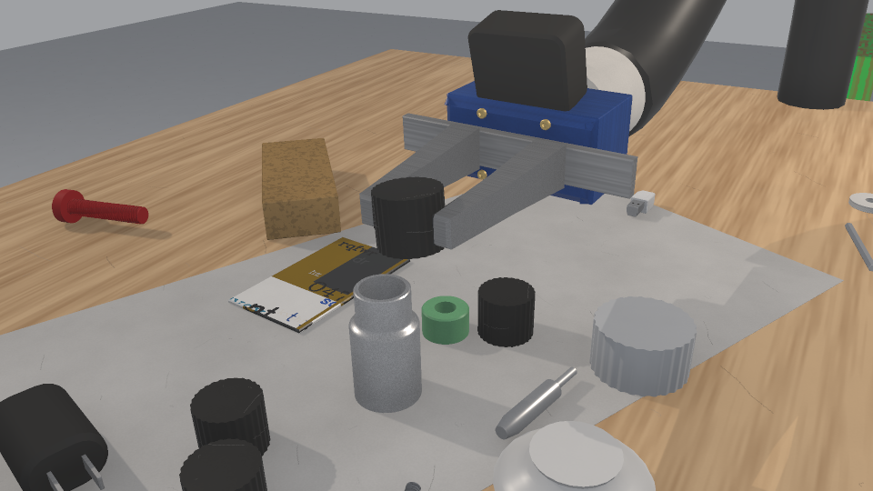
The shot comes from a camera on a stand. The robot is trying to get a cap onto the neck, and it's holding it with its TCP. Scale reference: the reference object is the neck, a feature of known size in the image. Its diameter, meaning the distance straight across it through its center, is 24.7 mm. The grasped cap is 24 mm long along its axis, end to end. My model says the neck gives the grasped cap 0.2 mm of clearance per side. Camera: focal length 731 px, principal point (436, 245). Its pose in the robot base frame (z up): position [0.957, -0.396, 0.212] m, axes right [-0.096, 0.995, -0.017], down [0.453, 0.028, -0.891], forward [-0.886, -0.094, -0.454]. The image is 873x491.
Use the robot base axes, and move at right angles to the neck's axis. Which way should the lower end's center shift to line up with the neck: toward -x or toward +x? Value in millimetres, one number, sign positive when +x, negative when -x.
-3.8
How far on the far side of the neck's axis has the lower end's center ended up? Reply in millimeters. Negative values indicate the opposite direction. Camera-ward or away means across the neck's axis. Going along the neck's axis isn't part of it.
-6.1
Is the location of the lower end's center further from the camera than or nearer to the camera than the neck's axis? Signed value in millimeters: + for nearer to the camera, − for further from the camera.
6.1
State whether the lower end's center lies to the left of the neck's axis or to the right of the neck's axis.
right
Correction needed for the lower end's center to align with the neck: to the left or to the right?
left
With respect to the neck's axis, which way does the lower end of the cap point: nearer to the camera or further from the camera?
nearer
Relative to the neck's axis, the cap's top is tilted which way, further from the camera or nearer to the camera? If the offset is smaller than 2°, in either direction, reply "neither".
further
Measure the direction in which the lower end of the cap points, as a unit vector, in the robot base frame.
[0.06, 0.06, -1.00]
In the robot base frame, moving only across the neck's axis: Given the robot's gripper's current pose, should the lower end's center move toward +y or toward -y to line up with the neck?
-y
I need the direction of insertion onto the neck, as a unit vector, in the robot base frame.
[0.00, 0.00, -1.00]
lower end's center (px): (412, 244)
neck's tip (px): (382, 287)
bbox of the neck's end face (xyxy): [354, 274, 409, 301]
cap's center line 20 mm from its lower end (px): (408, 198)
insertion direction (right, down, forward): [0.02, 0.89, 0.45]
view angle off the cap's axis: 67°
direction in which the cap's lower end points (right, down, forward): [0.07, 0.92, 0.39]
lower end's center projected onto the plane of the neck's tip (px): (413, 293)
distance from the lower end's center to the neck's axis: 14.6 mm
